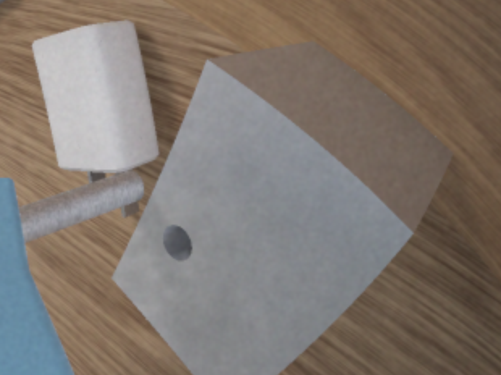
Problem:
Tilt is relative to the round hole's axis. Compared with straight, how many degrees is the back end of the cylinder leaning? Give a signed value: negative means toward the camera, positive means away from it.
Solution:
+3°
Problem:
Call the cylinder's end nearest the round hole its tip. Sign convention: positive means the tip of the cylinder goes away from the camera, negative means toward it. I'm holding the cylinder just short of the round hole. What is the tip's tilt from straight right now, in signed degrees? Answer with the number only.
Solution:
-3
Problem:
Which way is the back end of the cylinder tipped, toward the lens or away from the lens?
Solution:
Away from the lens
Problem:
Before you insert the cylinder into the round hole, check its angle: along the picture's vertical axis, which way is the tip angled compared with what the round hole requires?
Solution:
Down
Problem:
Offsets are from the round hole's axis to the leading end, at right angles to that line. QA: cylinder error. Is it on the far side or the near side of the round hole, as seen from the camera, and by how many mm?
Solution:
Far side, 3.4 mm
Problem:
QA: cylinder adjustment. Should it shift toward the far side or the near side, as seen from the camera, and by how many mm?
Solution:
Near side, 3.4 mm
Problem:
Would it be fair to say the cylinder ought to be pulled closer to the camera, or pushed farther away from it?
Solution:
pulled
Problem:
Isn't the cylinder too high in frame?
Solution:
Yes
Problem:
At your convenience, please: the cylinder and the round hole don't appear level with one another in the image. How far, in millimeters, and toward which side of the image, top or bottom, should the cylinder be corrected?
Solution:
Toward the bottom, 13.1 mm
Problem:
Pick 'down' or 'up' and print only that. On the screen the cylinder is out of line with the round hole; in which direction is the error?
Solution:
up
